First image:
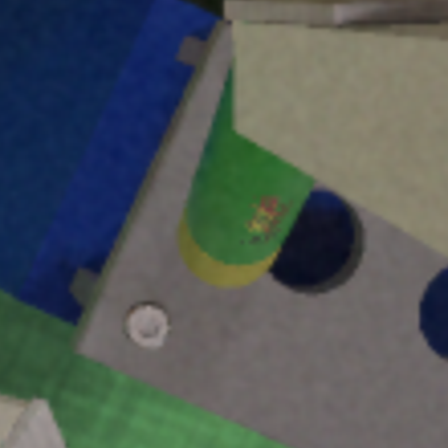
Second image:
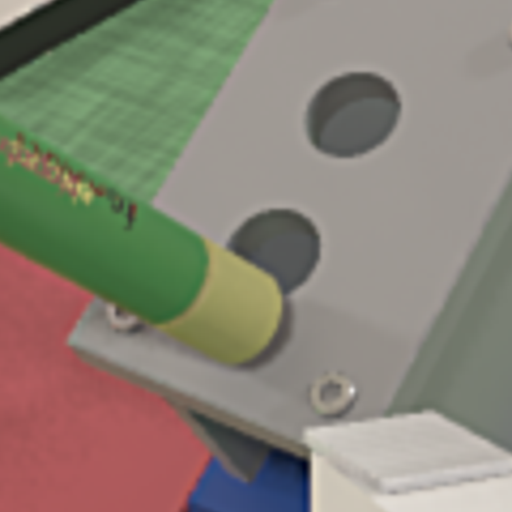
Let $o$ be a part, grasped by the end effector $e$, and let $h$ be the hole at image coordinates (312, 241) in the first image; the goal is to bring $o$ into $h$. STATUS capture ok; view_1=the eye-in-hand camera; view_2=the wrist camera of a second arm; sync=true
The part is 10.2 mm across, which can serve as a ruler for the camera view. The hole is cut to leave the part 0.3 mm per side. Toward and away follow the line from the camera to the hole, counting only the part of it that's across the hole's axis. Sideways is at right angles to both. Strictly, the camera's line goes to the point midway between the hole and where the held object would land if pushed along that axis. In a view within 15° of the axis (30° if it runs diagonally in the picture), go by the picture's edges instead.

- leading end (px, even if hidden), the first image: (227, 239)
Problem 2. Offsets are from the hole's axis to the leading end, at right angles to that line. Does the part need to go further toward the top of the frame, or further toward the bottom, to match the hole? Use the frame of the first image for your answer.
Further toward the bottom
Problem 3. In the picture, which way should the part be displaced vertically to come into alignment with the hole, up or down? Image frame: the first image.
Down
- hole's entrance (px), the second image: (271, 253)
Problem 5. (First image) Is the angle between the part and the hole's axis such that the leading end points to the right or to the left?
right
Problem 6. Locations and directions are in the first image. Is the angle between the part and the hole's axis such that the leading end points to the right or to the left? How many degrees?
right, 4°
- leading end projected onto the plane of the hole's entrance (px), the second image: (256, 333)
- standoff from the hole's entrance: 3 mm
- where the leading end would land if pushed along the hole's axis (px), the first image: (222, 235)
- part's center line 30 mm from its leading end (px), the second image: (49, 208)
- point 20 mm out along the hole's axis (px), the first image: (352, 266)
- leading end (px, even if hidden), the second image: (246, 320)
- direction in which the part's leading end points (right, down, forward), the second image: [0.62, 0.47, 0.63]
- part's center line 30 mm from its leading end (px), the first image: (254, 174)
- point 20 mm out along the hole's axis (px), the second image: (207, 157)
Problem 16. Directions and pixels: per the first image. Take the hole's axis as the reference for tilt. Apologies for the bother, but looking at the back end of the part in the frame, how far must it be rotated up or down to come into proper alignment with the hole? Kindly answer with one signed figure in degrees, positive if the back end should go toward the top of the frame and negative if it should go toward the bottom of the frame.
-18°
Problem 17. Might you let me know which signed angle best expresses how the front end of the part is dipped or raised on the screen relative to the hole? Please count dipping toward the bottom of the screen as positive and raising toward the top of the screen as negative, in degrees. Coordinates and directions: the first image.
+18°
